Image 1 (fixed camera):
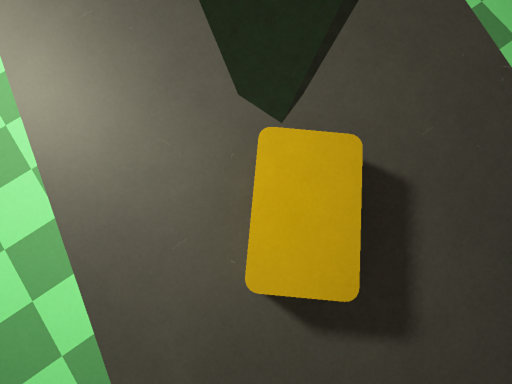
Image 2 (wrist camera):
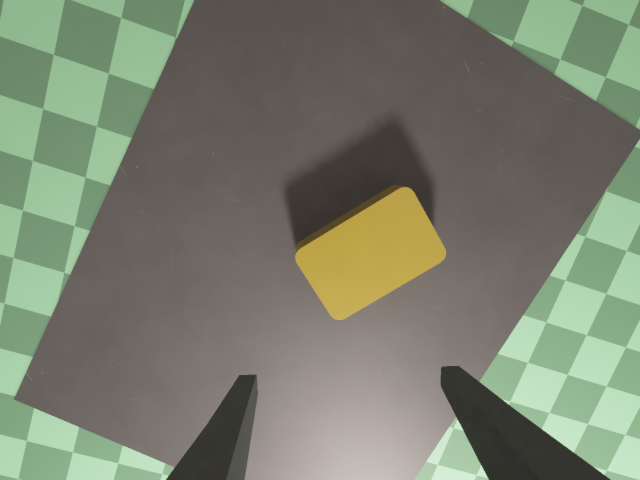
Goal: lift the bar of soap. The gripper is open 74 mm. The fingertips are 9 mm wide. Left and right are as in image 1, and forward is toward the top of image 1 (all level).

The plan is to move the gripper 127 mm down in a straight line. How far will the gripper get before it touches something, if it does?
About 115 mm
